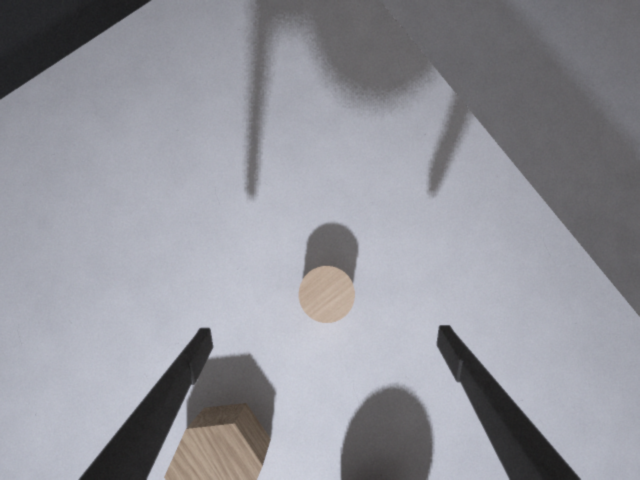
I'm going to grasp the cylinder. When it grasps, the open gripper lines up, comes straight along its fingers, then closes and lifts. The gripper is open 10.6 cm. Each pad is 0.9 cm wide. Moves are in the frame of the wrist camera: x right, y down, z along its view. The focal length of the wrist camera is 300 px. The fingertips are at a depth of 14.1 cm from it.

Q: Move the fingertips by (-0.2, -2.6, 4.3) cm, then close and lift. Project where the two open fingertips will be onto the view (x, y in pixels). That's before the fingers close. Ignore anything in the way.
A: (234, 273) and (406, 270)

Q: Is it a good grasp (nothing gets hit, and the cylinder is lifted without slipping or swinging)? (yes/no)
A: no

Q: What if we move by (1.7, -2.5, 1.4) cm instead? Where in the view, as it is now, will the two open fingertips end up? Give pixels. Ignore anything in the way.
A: (254, 279) and (458, 277)

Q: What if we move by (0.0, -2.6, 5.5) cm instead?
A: (242, 271) and (404, 269)

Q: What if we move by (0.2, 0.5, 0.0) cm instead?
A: (217, 348) and (442, 346)
